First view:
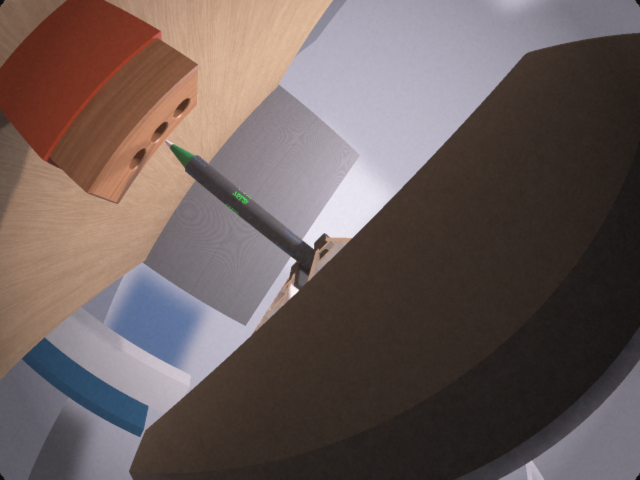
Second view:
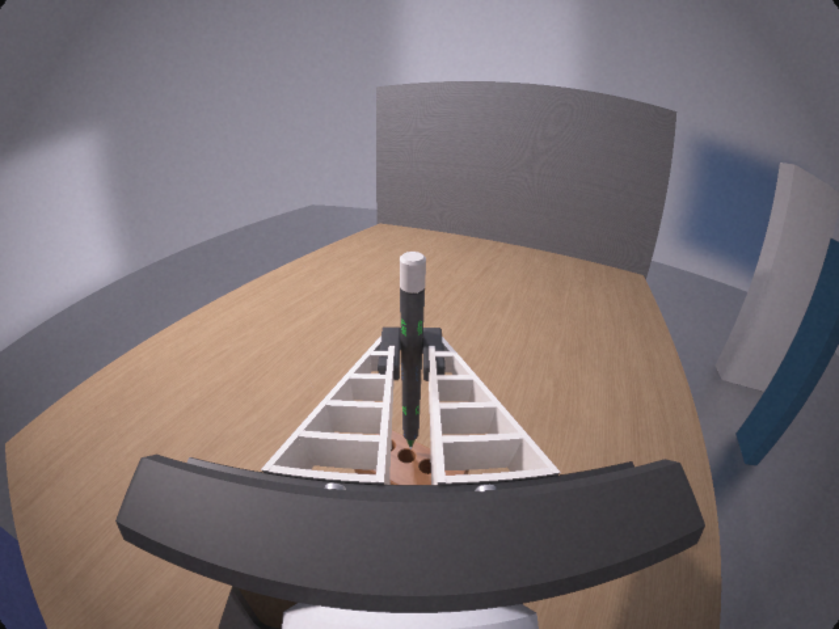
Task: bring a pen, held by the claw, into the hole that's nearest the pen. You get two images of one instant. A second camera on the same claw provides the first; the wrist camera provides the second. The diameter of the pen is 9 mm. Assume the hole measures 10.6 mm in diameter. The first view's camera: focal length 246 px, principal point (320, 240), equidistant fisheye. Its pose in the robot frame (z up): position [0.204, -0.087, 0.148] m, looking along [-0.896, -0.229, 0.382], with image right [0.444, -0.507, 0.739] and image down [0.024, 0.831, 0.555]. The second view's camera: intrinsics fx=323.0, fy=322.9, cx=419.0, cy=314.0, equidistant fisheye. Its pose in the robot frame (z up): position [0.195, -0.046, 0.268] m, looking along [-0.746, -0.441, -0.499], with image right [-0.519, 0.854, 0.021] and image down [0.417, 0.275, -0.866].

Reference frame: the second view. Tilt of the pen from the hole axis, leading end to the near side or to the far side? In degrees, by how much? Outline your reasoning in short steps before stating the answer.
If it were straight, the pen would be seen about 36° from end-on
It's seen about 29° from end-on
Its tail end leans 36 - 29 = 7° to the near side, so its leading end points to the far side
So: Far side, 7°
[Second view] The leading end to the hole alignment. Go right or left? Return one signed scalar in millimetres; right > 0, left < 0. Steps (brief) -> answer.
Leading end at (410, 448), hole at (406, 455)
Gap along the axis ≈ 3.6 mm
Pushed straight in, it lands at (410, 452)
Its miss has a component of 3.8 px right
Scale that way ≈ 1.65 px/mm
Offset = 3.8 / 1.65 = 2.3 mm
So: -2.3
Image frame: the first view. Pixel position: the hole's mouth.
(159, 132)
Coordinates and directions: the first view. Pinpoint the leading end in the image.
(165, 141)
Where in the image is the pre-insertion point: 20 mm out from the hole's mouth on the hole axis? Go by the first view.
(192, 157)
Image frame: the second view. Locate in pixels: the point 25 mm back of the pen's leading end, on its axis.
(410, 426)
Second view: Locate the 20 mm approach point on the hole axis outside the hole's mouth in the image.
(406, 435)
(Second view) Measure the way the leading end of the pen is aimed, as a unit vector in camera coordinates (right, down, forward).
[-0.02, 0.80, 0.61]
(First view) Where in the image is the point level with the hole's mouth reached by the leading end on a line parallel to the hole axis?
(159, 136)
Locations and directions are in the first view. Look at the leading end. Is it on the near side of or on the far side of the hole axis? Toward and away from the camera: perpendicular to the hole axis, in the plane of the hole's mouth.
Far side
